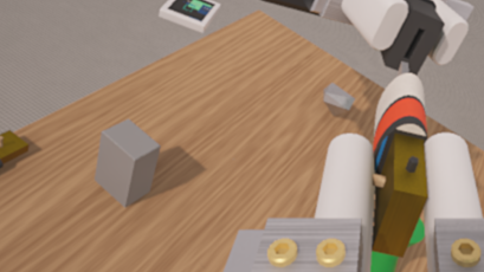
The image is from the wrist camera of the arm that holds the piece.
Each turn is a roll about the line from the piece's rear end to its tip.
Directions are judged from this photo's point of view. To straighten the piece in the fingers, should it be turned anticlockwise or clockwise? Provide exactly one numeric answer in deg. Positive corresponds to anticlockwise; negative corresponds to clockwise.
16.4
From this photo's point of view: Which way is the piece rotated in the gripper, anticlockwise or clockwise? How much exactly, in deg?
16.4 degrees clockwise
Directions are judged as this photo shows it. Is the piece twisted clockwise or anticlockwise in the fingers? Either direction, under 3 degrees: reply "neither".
clockwise
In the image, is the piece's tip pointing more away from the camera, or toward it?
away
